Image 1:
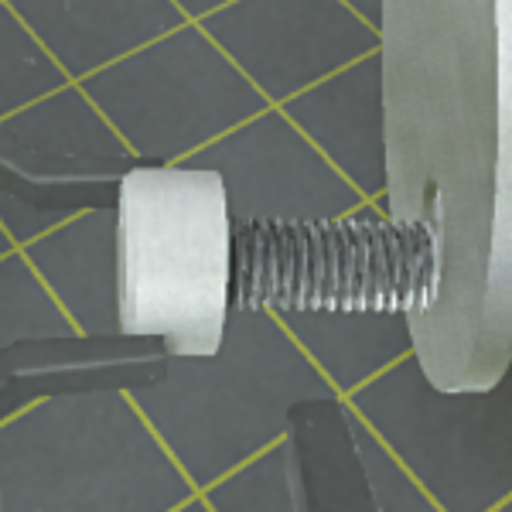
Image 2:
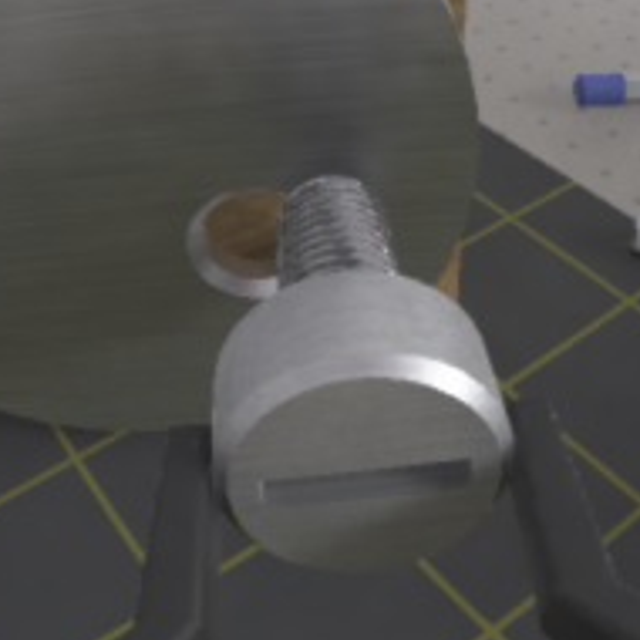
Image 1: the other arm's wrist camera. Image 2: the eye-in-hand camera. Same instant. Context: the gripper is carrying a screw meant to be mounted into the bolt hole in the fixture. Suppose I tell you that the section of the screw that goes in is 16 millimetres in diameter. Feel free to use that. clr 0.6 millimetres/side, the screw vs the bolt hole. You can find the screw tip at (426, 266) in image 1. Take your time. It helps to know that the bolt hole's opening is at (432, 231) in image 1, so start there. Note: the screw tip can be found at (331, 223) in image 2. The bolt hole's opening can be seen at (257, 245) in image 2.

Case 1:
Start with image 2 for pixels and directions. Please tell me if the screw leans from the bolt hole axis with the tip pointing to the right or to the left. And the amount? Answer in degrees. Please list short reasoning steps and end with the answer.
Tip at (331, 223)
50 mm back along its center line: (364, 473)
If it were straight, that would be at (352, 521)
The difference has a component of 10.5 px to the right
At about 9.78 px/mm, that's 10.5 / 9.78 = 1.1 mm
Its tail end leans asin(1.1 / 50) = 1° that way, so its tip points to the left
=> left, 1°

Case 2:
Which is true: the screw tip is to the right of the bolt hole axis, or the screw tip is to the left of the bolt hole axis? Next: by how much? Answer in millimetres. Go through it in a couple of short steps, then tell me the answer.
Tip at (331, 223), bolt hole at (257, 245)
Gap along the axis ≈ 3.3 mm
Pushed straight in, it lands at (330, 208)
Its miss has a component of 73.8 px to the right
Scale that way ≈ 6.8 px/mm
Offset = 73.8 / 6.8 = 10.9 mm
=> right, 10.9 mm

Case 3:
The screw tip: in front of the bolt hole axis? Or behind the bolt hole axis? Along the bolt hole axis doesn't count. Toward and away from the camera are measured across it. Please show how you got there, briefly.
Image 2: tip at (331, 223), bolt hole at (257, 245)
Image 1: tip at (426, 266), bolt hole at (432, 231)
Let g be the gap along the axis, d the offset away from image 2's camera, and s the offset to the right in image 2
s ≈ 10.9 mm
In image 2 it looks -3.6 mm out along the axis: 0.64 g + 0.77 d - 0.05 s = -3.6
In image 1 it looks 1.3 mm out along the axis: 0.98 g + 0.15 d - 0.09 s = 1.3
Solving: g = 3.4 mm, d = -6.8 mm
=> in front

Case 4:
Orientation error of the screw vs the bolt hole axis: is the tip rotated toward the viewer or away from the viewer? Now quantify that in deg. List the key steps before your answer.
Tip at (331, 223)
50 mm back along its center line: (364, 473)
If it were straight, that would be at (352, 521)
The difference has a component of 42.8 px toward the viewer
At about 5.57 px/mm, that's 42.8 / 5.57 = 7.7 mm
Its tail end leans asin(7.7 / 50) = 9° that way, so its tip points away from the viewer
=> away, 9°
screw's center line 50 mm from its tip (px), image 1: (131, 261)
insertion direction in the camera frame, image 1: [1.00, -0.04, 0.01]
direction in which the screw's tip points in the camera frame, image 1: [0.99, 0.02, 0.16]
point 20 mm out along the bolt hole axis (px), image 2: (254, 342)
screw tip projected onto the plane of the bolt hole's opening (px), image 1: (445, 266)

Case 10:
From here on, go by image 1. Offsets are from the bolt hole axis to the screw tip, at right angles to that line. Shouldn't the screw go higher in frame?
Yes

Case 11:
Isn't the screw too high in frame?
No
